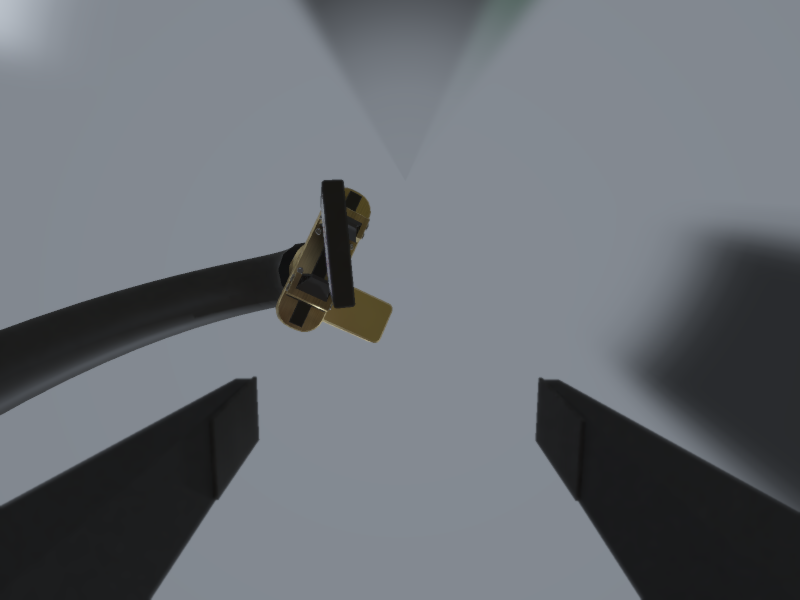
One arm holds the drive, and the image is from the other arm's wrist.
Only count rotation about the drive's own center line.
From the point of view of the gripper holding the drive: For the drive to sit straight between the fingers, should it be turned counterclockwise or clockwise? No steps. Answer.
Counterclockwise
